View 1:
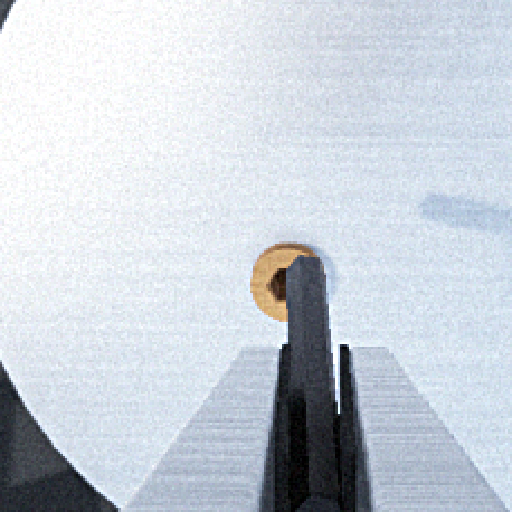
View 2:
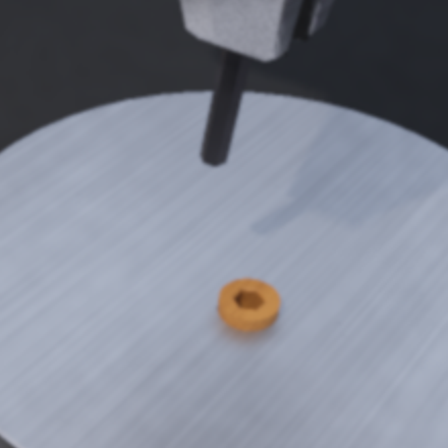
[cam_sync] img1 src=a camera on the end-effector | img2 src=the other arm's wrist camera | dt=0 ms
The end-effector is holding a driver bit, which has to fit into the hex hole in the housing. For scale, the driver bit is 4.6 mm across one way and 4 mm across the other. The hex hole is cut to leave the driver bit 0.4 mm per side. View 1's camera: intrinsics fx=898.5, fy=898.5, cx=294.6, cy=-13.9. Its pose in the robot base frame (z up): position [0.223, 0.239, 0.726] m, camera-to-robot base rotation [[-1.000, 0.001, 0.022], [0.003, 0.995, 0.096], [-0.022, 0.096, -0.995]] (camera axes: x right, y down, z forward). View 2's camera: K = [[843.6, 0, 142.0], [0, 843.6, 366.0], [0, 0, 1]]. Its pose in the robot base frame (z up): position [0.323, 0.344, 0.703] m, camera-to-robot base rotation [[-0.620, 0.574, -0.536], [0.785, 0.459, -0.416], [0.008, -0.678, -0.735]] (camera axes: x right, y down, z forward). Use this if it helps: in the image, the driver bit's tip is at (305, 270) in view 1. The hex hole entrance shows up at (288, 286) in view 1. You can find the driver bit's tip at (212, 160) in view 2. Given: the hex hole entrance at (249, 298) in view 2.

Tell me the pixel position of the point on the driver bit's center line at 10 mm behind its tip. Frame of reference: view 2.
(225, 105)
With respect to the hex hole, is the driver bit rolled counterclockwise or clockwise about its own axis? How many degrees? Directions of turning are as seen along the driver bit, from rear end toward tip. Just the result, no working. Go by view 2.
12° clockwise
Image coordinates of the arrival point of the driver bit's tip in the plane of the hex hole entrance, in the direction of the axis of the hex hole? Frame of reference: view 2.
(204, 263)
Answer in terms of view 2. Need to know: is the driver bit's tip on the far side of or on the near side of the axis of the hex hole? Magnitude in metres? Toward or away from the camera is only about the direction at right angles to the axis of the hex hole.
0.0081 m to the far side
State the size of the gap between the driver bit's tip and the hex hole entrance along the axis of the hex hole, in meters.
0.0216
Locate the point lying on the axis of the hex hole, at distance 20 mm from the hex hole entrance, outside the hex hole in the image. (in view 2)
(262, 203)
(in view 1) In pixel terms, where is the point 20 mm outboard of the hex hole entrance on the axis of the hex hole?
(283, 358)
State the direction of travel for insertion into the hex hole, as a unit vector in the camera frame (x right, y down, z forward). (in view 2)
[-0.01, 0.68, 0.73]
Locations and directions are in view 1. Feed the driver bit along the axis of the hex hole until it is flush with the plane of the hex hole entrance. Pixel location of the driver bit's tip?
(307, 206)
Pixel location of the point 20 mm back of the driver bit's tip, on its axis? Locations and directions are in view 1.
(311, 382)
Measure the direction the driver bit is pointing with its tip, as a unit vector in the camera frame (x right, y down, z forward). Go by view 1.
[-0.02, -0.21, 0.98]
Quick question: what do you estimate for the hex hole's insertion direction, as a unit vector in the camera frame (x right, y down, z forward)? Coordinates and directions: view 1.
[0.02, -0.10, 1.00]
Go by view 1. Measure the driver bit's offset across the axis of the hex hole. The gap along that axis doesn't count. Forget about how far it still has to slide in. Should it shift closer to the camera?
No
